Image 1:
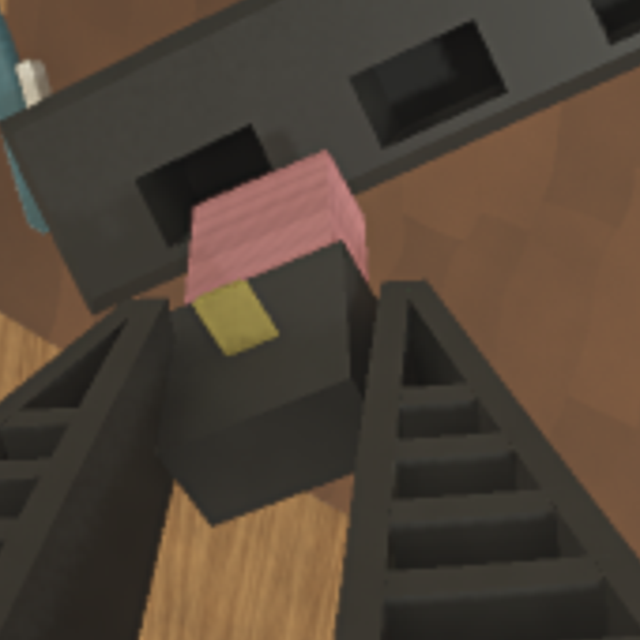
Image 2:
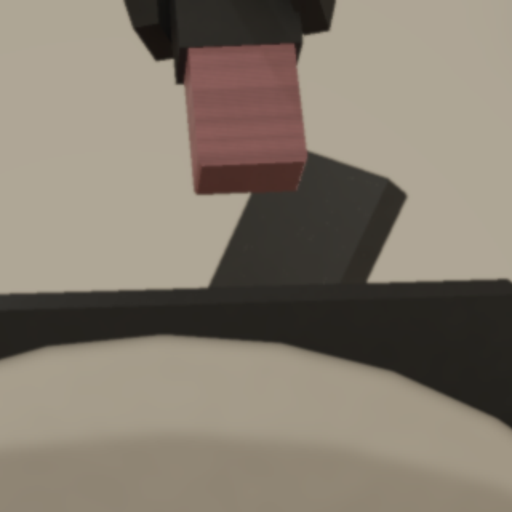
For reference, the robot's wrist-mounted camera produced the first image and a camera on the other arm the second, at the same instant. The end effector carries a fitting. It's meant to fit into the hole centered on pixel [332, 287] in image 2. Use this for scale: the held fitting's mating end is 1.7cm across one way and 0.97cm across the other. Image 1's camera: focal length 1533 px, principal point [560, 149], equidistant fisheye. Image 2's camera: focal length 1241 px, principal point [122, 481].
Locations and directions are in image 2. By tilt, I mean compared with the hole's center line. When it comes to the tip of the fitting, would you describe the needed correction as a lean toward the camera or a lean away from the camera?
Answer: Away

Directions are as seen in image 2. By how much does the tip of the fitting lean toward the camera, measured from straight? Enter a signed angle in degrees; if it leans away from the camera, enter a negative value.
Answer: 22°

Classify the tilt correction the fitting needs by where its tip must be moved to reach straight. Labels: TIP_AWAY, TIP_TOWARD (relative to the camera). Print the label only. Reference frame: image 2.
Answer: TIP_AWAY

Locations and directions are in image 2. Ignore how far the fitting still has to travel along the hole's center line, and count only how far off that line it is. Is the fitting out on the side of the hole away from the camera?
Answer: Yes

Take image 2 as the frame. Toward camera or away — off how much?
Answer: 2.2 mm away from the camera.

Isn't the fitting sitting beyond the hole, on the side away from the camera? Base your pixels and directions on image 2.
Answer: Yes

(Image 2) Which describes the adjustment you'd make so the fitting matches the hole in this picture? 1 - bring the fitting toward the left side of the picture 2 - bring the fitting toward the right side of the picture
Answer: 2

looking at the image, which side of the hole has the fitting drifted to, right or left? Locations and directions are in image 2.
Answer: left

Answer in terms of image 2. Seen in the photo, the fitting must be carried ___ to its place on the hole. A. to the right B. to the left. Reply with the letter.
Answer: A

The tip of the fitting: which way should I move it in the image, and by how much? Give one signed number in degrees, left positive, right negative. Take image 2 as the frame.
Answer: 5°
